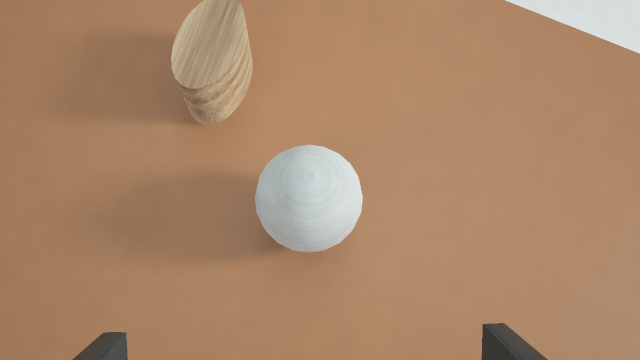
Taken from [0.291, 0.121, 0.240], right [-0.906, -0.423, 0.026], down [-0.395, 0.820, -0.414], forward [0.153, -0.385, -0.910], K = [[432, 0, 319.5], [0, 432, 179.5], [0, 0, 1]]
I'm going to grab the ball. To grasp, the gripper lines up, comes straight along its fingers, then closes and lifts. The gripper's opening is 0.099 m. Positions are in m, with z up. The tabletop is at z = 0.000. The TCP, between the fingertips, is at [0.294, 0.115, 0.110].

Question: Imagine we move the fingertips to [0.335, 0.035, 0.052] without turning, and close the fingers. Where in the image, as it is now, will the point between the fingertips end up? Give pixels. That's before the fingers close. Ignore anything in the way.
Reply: [303, 158]

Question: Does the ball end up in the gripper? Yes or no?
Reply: No

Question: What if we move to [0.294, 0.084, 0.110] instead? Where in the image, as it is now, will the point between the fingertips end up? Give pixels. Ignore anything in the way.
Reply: [350, 251]

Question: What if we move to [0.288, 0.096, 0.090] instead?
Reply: [348, 305]

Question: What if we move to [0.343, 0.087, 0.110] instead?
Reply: [207, 196]

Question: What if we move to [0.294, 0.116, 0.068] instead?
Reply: [305, 359]
